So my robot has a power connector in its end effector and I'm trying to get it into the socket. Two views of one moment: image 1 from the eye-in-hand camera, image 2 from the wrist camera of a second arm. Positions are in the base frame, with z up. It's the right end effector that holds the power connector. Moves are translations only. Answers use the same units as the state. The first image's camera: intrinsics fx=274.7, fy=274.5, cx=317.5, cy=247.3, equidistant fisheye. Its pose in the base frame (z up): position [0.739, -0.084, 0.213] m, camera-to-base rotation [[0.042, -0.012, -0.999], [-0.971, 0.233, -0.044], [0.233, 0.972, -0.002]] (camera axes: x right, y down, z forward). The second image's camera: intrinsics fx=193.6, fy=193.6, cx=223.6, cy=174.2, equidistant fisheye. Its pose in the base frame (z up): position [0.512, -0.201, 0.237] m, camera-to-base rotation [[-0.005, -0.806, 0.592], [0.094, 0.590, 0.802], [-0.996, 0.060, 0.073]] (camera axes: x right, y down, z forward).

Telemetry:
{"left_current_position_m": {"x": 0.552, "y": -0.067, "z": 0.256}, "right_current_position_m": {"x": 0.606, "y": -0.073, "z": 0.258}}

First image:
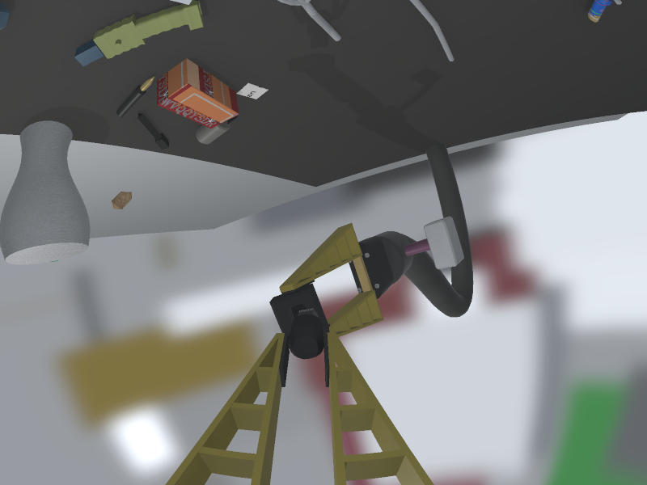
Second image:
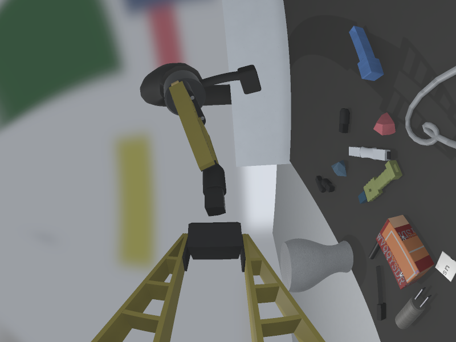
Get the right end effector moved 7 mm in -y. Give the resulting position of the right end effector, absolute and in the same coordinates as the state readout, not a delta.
{"x": 0.606, "y": -0.080, "z": 0.258}

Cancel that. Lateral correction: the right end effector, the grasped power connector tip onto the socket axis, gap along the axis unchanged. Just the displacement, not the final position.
{"x": 0.000, "y": 0.006, "z": 0.000}
